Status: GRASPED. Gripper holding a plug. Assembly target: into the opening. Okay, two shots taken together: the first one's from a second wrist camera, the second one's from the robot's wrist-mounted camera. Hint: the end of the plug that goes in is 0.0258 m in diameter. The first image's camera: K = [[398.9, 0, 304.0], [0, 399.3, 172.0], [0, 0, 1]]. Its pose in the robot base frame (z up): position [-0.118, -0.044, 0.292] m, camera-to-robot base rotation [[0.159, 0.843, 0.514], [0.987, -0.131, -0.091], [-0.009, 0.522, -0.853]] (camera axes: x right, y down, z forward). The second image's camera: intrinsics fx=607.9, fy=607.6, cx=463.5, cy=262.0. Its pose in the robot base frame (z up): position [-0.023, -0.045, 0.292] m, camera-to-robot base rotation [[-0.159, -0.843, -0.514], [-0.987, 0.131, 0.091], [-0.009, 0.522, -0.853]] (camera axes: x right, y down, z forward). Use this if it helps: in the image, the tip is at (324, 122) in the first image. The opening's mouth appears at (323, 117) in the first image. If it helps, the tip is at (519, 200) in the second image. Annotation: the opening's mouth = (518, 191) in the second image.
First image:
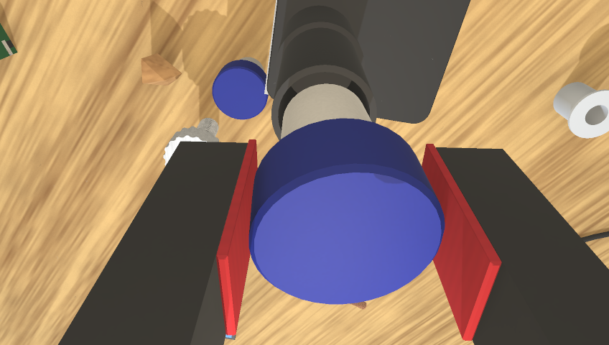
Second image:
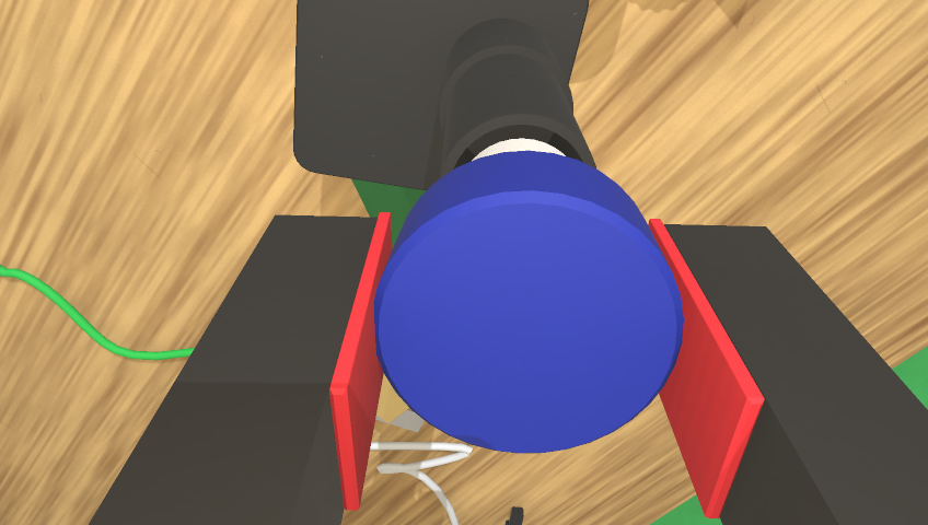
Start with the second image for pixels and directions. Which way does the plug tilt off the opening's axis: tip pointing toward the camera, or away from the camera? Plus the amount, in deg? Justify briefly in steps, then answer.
If it were straight, the plug would be seen about 26° from end-on
It's seen about 21° from end-on
Its rear end leans 26 - 21 = 5° toward the camera, so its tip points away from the camera
Answer: away, 5°

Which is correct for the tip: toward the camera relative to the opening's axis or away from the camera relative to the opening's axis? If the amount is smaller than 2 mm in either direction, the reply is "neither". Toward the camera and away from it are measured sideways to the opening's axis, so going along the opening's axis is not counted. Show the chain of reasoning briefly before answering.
The second image: tip at (519, 200), opening at (518, 191)
The first image: tip at (324, 122), opening at (323, 117)
Let g be the gap along the axis, d the offset away from the second image's camera, and s the offset to the right in the second image
s ≈ 0.0 mm
In the second image it looks 1.6 mm out along the axis: 0.43 g + 0.9 d = 1.6
In the first image it looks 1.5 mm out along the axis: 0.4 g - 0.91 d + 0.08 s = 1.5
Solving: g = 3.7 mm, d = 0.0 mm
Answer: neither

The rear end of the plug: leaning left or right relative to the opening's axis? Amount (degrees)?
left, 3°

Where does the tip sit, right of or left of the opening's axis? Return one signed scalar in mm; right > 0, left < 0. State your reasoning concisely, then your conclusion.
Tip at (519, 200), opening at (518, 191)
Gap along the axis ≈ 3.8 mm
Pushed straight in, it lands at (518, 191)
Its miss has a component of 0.0 px left
Scale that way ≈ 5.34 px/mm
Offset = 0.0 / 5.34 = 0.0 mm
Answer: 0.0
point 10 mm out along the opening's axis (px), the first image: (325, 132)
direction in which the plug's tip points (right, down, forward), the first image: [-0.05, -0.59, 0.80]
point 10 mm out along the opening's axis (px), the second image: (522, 215)
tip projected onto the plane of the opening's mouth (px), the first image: (323, 117)
